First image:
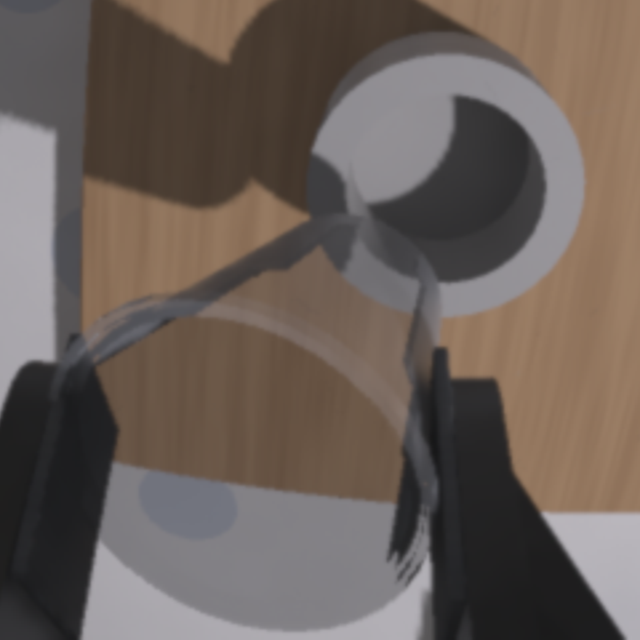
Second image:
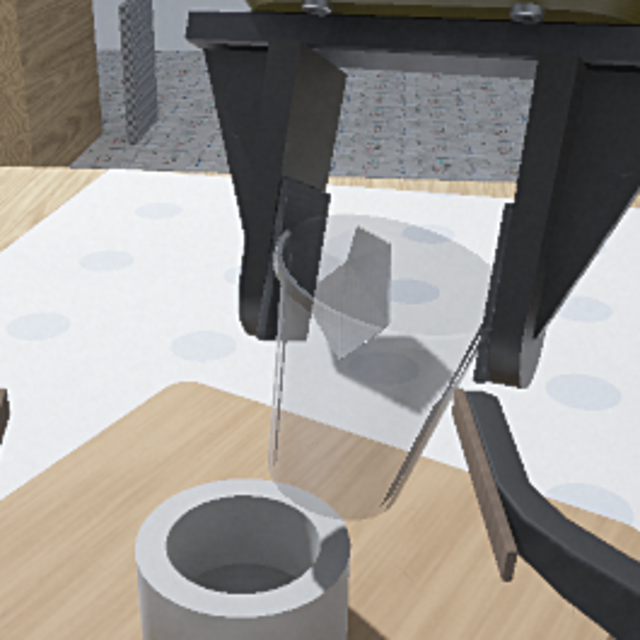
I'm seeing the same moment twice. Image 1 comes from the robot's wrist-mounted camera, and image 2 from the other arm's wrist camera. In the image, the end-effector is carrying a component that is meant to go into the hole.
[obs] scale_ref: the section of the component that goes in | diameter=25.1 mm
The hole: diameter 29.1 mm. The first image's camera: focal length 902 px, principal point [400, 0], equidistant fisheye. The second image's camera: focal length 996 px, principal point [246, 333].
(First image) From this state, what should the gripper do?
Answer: Swing the component's rear end 12.5 degrees right, pivoting on its tip. Move the component 13.6 mm right and 11.1 mm towards the camera. Then slide it straight in.
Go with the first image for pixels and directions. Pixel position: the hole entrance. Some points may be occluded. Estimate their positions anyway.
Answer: [446, 192]
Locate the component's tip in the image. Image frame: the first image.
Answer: [349, 300]
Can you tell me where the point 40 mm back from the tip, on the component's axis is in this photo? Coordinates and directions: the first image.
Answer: [240, 464]
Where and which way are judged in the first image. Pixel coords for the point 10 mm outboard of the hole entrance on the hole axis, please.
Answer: [450, 216]
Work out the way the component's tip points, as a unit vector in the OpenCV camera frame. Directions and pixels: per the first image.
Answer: [0.21, -0.10, 0.97]
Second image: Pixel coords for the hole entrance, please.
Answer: [242, 541]
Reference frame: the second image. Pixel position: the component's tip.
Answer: [333, 471]
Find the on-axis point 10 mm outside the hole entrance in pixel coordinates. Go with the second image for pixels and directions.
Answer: [242, 498]
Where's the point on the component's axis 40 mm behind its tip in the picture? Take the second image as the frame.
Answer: [387, 289]
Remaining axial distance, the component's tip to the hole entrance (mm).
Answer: 12.8 mm
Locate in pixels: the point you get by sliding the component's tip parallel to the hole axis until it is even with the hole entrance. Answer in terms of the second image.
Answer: [332, 527]
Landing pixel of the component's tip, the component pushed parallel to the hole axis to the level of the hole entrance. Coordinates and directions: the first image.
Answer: [354, 263]
